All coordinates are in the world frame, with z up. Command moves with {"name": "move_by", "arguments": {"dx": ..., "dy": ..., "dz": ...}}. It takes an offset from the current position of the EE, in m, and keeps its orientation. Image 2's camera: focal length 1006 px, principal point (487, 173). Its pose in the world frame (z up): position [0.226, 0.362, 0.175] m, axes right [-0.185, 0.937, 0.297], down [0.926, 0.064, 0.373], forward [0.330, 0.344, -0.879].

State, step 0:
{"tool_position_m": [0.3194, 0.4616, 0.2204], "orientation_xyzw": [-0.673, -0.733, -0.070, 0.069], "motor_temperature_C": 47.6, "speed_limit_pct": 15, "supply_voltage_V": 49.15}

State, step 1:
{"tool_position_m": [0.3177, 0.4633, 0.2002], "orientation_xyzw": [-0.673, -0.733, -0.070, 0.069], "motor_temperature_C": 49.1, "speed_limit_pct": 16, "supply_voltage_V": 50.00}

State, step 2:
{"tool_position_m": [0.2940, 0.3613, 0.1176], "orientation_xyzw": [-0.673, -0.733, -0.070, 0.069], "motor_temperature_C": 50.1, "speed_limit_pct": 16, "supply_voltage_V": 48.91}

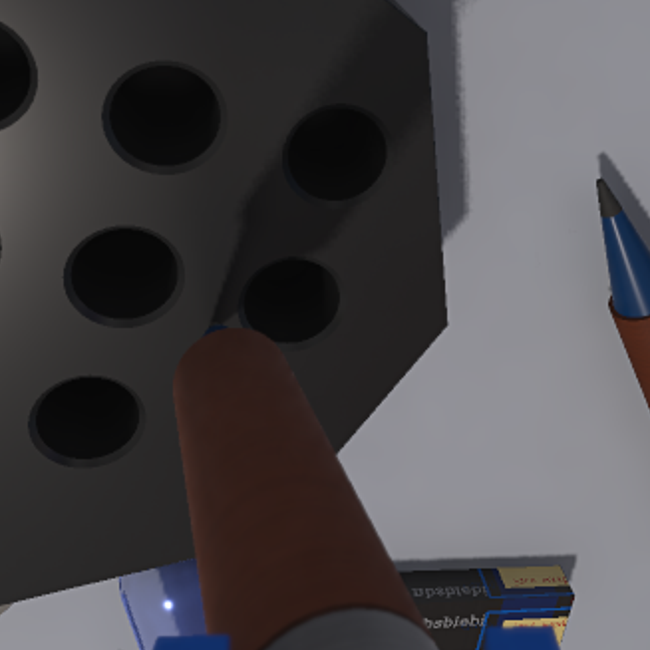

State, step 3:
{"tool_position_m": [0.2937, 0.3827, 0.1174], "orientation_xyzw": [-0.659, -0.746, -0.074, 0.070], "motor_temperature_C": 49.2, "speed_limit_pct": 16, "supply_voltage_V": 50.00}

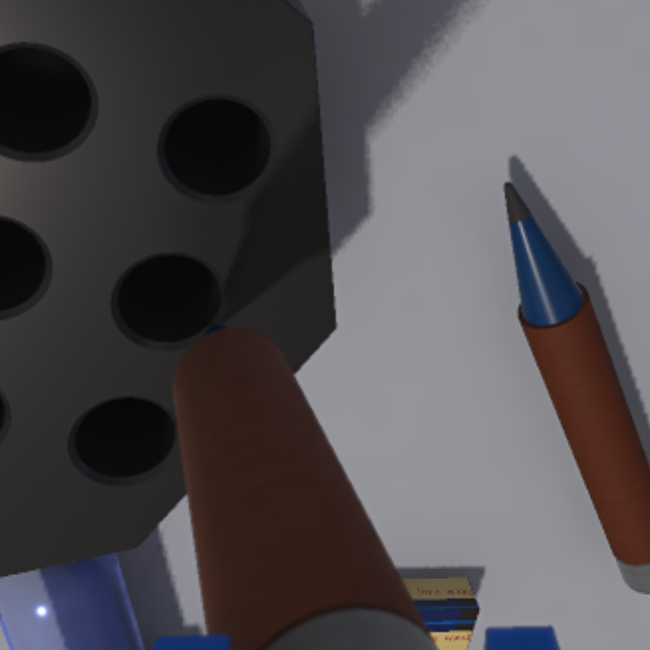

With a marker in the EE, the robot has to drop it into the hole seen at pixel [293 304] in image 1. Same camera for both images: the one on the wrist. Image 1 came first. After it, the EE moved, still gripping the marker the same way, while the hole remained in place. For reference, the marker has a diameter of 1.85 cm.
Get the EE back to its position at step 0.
{"name": "move_by", "arguments": {"dx": 0.0257, "dy": 0.0789, "dz": 0.1030}}
